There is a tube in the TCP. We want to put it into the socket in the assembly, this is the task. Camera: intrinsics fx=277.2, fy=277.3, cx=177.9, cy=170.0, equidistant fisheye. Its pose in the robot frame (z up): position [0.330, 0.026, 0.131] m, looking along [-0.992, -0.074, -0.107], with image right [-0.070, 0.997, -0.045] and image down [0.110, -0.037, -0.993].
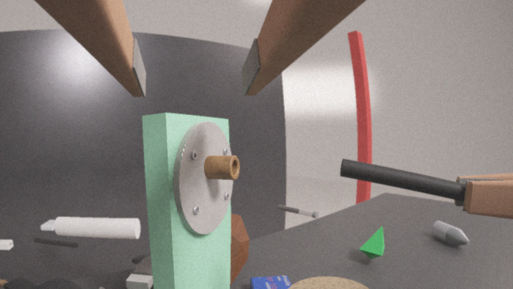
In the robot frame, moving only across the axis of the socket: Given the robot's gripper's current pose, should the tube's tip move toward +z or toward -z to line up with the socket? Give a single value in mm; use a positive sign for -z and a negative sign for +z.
3

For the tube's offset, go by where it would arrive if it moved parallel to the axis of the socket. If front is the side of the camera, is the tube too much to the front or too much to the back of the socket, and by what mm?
Too much to the front, 14 mm.

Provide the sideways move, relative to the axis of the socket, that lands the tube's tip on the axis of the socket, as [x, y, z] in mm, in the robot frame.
[-12.2, 7.2, -2.7]

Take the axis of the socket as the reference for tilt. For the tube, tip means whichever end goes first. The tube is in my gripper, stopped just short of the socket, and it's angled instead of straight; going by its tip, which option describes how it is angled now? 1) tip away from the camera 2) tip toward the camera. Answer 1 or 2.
2

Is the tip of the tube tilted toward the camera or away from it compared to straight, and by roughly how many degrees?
Toward the camera, 6°

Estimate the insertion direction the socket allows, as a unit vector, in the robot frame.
[-0.51, -0.86, 0.00]

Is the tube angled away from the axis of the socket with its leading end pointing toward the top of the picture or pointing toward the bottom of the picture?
up

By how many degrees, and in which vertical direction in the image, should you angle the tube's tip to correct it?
9° down

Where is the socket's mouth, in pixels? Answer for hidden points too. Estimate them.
(235, 167)

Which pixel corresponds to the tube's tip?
(341, 167)

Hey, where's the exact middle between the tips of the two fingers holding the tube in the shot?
(460, 193)

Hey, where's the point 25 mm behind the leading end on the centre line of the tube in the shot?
(400, 179)

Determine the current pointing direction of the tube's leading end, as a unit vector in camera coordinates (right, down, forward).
[-0.87, -0.17, 0.46]

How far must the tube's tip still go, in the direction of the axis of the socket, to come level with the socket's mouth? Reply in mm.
51 mm

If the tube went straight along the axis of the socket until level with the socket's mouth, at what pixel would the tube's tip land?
(222, 165)

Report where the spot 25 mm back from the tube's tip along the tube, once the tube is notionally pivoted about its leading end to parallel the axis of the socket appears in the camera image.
(403, 168)

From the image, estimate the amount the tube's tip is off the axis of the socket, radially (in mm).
14
